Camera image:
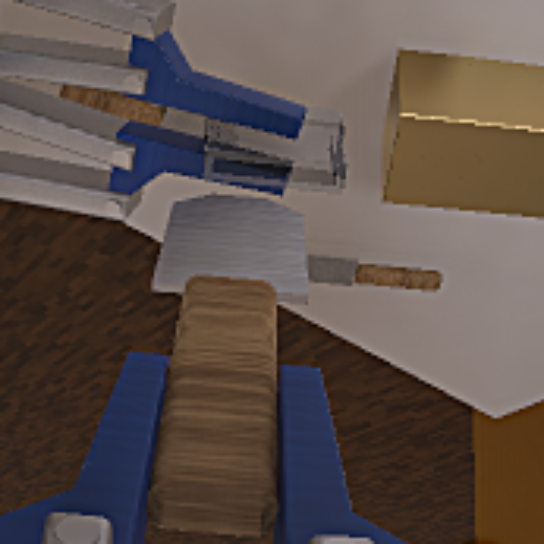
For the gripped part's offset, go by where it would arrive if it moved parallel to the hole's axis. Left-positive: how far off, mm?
7.9 mm

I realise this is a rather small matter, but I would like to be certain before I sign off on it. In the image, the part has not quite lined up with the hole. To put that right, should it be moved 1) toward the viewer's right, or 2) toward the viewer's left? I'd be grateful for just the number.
1

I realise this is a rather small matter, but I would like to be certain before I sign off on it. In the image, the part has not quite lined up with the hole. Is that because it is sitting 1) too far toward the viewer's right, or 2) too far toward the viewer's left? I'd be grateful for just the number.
2
